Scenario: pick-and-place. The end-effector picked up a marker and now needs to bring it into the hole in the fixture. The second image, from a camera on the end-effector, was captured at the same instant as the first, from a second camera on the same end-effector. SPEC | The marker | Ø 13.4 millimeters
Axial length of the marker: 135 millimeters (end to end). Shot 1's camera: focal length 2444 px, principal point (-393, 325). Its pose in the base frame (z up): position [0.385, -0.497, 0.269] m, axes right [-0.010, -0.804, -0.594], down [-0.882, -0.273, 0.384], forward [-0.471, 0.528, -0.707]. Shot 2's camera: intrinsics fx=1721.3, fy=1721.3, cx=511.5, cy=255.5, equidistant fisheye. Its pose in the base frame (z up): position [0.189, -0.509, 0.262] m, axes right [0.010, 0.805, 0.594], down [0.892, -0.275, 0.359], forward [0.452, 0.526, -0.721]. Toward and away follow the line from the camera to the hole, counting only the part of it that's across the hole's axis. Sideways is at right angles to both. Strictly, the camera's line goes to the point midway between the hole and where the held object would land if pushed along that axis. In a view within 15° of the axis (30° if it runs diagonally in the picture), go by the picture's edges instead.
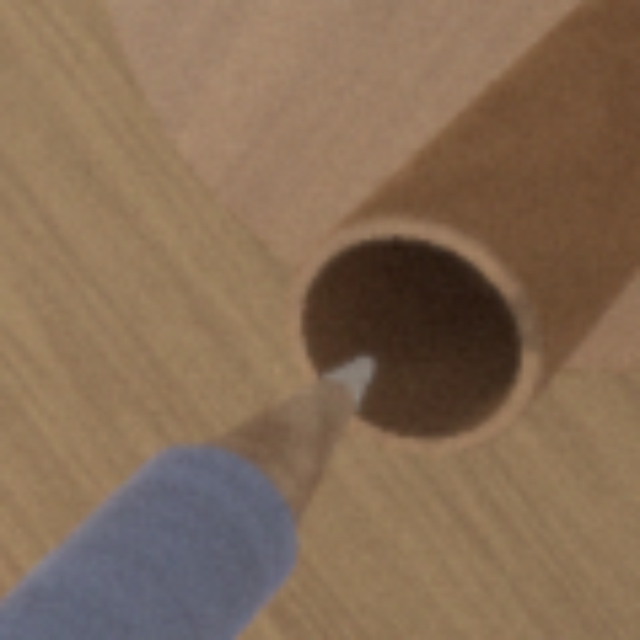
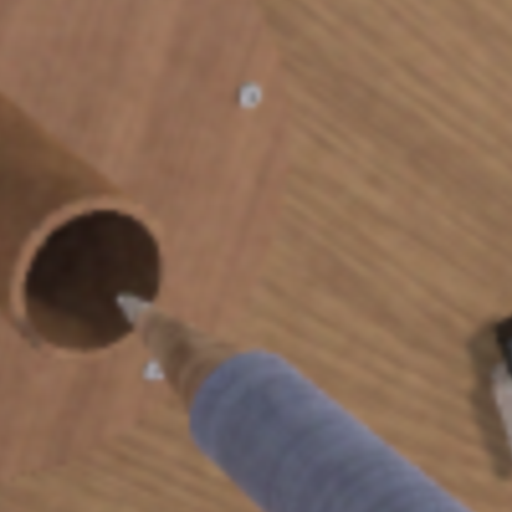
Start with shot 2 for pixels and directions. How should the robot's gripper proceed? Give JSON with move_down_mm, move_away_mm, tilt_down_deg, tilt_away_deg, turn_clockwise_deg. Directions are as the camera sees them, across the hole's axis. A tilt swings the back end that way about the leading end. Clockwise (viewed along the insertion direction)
{"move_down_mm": 1.0, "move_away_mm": -0.7, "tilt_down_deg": 0, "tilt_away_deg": 0, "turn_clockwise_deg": 0}
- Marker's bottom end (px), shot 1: (367, 363)
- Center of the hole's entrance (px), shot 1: (408, 339)
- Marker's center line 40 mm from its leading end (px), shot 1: (157, 580)
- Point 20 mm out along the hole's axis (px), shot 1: (316, 436)
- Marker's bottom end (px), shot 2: (123, 298)
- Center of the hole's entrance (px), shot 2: (93, 281)
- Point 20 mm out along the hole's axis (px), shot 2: (164, 346)
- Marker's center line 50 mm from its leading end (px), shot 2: (337, 490)
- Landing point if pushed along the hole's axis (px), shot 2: (102, 279)
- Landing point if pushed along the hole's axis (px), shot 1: (394, 334)
